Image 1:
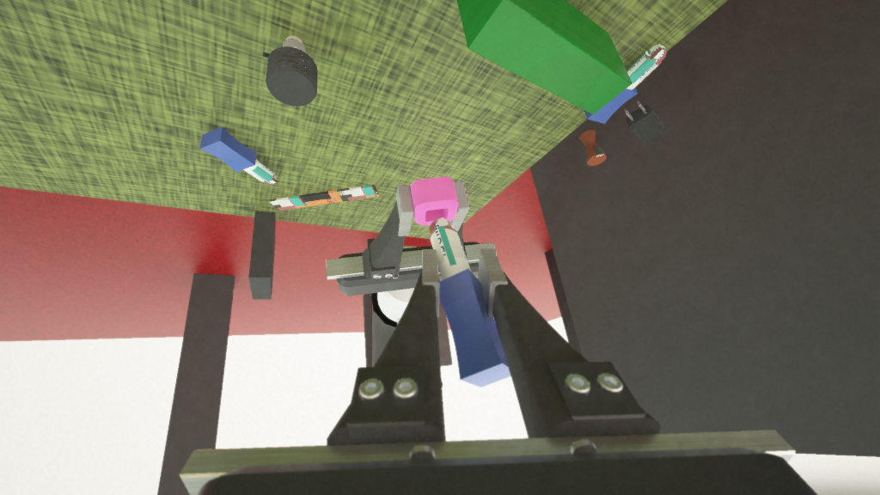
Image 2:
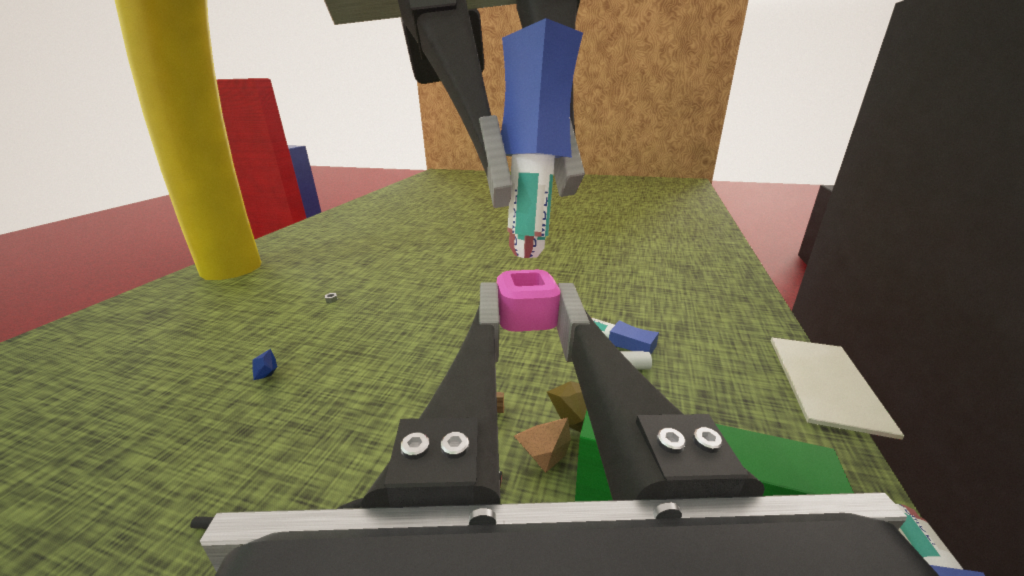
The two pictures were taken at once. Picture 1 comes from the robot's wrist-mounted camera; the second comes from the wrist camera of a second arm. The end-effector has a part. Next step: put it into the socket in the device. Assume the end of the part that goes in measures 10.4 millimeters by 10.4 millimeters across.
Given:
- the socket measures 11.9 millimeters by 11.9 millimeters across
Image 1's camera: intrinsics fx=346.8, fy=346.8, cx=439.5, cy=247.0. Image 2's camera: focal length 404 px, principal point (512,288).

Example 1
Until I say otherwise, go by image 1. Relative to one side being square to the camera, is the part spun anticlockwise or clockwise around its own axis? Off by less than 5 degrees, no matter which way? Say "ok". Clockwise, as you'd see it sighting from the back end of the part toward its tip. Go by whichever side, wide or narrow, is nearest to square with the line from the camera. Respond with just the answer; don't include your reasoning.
Anticlockwise
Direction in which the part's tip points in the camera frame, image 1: [-0.25, -0.79, 0.56]
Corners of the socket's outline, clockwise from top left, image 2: (509,273), (538,272), (545,285), (515,286)
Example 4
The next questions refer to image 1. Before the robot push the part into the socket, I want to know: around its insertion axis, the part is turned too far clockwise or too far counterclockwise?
Too far counterclockwise
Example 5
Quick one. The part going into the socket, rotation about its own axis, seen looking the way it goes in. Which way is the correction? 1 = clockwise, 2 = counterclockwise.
1
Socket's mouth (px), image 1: (436,215)
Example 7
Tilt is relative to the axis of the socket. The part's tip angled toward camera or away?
away
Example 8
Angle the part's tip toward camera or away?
toward
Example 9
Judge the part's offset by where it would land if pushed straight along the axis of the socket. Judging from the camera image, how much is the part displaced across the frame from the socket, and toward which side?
0.8 mm toward the right
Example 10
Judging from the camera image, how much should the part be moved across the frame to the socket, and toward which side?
0.8 mm toward the left
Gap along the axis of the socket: 7.5 mm
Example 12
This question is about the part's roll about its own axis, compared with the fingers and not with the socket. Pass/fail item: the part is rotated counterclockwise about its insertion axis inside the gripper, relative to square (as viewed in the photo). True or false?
True
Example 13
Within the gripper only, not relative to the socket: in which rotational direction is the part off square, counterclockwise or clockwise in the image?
Counterclockwise
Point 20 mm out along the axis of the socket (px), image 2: (530,229)
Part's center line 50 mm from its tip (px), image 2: (535,119)
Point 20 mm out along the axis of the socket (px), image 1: (443,249)
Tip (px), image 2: (525,256)
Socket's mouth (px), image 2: (527,279)
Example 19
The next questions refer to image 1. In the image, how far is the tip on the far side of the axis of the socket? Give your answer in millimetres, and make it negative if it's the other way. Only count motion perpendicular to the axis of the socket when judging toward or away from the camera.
-5.0
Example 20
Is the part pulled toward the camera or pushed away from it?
pulled
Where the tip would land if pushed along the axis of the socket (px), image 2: (524,273)
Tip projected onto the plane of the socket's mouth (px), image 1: (437,210)
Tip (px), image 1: (439,223)
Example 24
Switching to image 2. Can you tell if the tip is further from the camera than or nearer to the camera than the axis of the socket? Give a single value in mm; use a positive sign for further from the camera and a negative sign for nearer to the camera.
4.9
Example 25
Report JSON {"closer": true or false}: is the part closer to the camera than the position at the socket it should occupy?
{"closer": false}
